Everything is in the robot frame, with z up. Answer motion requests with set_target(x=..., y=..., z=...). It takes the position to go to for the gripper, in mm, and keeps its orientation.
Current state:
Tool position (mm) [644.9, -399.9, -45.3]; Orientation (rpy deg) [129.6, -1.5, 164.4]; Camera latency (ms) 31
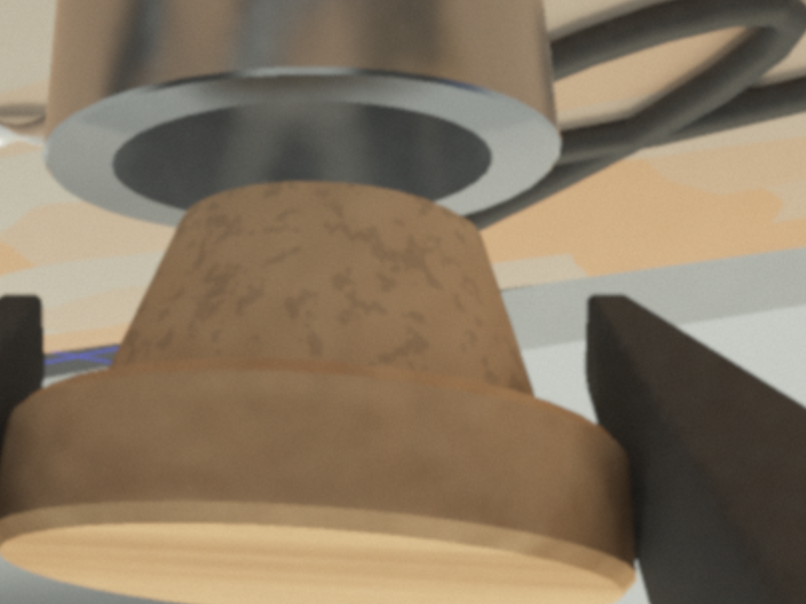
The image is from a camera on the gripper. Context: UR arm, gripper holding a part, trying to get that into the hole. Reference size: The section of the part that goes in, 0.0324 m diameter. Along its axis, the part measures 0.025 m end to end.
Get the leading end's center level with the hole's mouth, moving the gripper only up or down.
set_target(x=644.9, y=-399.9, z=-53.2)
